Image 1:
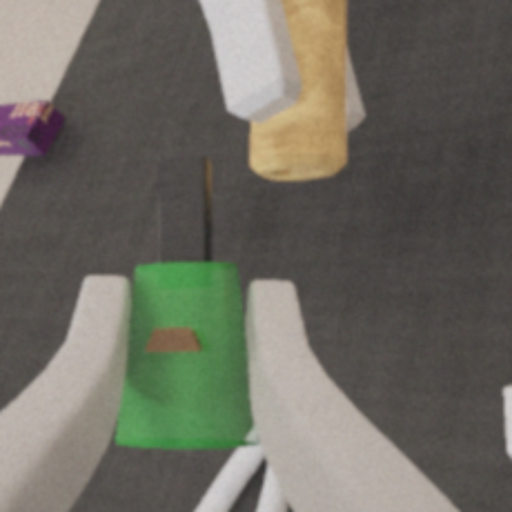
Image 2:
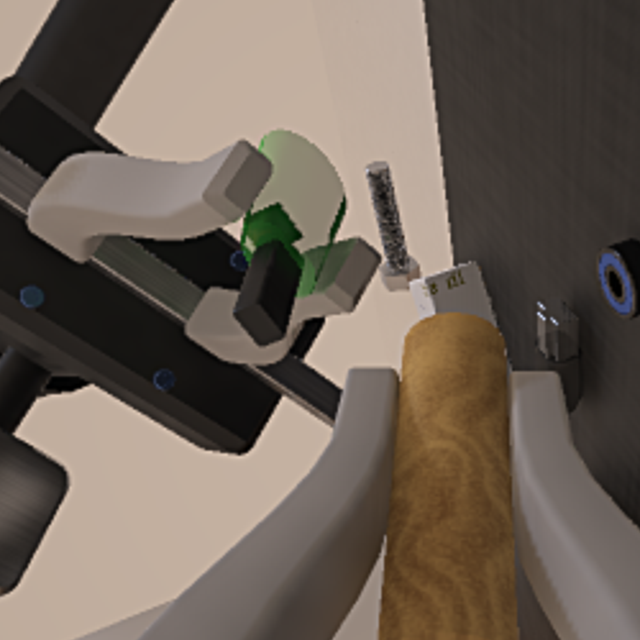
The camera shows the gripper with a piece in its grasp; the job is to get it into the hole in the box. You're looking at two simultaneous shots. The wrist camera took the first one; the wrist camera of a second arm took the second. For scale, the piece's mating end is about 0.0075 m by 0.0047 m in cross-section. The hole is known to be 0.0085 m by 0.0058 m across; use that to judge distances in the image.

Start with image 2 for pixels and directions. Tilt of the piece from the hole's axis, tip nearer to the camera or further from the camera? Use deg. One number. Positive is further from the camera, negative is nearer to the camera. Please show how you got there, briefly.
Tip at (258, 326)
30 mm back along its center line: (292, 215)
If it were straight, that would be at (291, 208)
The difference has a component of 6.8 px further from the camera
At about 4.92 px/mm, that's 6.8 / 4.92 = 1.4 mm
Its back end leans asin(1.4 / 30) = 3° that way, so its tip points nearer to the camera
=> -3
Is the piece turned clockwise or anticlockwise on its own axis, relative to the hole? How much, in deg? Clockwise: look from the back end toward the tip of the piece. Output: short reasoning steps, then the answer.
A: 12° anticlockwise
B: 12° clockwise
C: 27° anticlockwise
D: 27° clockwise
Across its tip, its midline runs from (243, 307) to (273, 344)
Matched to the hole, that would run from (255, 305) to (262, 346)
So it's rolled about 27° clockwise
=> D
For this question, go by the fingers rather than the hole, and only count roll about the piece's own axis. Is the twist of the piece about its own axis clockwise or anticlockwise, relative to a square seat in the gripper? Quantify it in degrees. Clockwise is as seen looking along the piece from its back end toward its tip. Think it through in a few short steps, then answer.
Across its tip, its midline runs from (243, 307) to (273, 344)
Square in the fingers, that would run from (238, 310) to (279, 341)
So it's rolled about 16° anticlockwise
=> Anticlockwise, 16°
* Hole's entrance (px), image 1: (298, 172)
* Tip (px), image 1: (185, 160)
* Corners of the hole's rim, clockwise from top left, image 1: (270, 172), (309, 165), (327, 172), (288, 178)
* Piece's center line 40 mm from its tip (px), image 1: (186, 430)
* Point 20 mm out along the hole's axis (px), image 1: (297, 283)
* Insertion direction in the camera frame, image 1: [0.03, -0.99, 0.13]
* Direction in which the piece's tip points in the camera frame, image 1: [-0.01, -0.99, 0.16]
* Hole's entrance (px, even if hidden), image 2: (453, 354)
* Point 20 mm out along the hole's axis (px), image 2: (455, 267)
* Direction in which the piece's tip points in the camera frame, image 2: [-0.01, 0.65, -0.76]
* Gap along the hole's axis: 3.2 mm
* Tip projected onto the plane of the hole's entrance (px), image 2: (254, 341)
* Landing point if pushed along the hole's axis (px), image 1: (185, 139)
